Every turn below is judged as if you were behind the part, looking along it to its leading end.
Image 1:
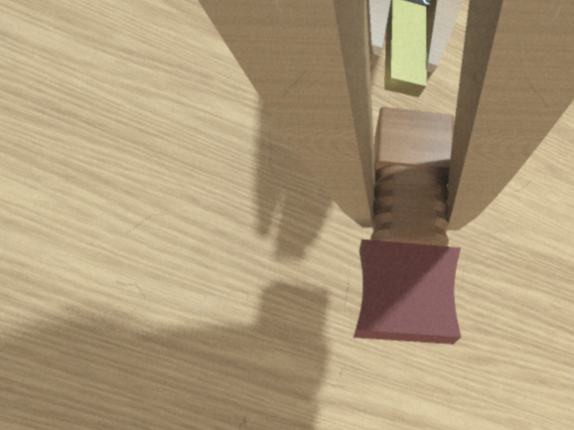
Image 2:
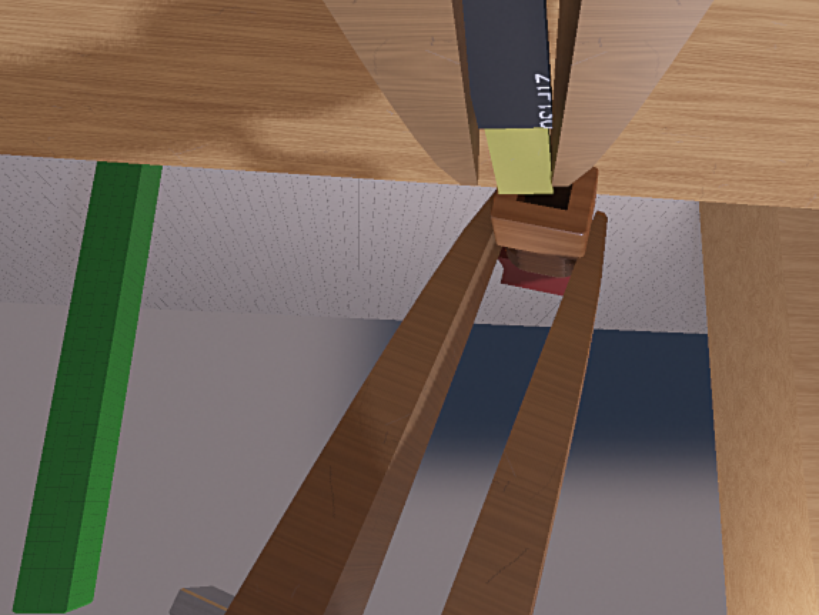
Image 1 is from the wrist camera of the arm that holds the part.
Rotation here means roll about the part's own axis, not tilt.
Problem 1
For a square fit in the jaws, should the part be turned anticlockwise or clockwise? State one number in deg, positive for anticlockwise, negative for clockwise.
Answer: 8

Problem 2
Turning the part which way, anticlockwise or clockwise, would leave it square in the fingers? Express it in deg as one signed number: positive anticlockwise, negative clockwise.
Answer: 8
